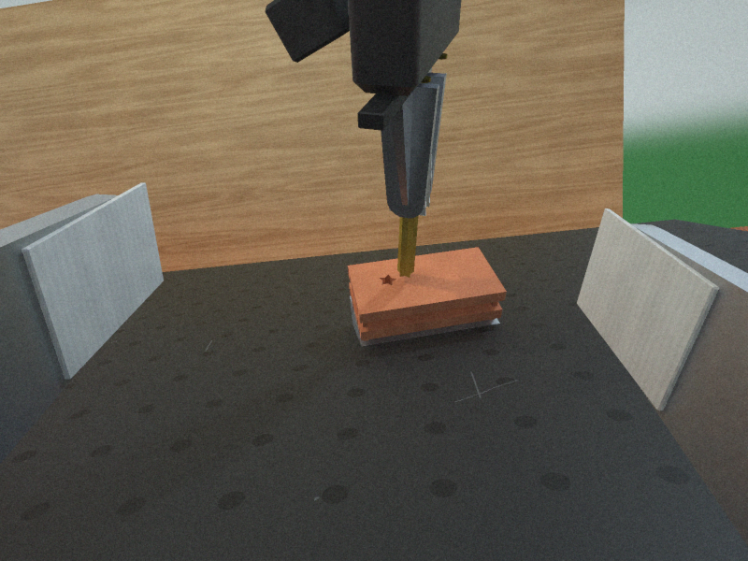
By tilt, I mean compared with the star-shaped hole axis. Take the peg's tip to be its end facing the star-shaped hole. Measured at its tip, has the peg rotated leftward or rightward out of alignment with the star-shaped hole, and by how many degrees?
Leftward, 2°
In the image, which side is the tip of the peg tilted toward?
Left
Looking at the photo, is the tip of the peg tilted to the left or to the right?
To the left.
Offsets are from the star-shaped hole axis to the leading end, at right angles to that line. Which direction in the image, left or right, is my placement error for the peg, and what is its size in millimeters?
Right, 10.6 mm
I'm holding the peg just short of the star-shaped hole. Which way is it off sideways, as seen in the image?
Right.
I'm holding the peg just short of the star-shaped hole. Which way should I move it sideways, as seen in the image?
Left.
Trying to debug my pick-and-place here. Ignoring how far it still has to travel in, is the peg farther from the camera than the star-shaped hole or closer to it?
Farther
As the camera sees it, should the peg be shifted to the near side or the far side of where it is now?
the near side
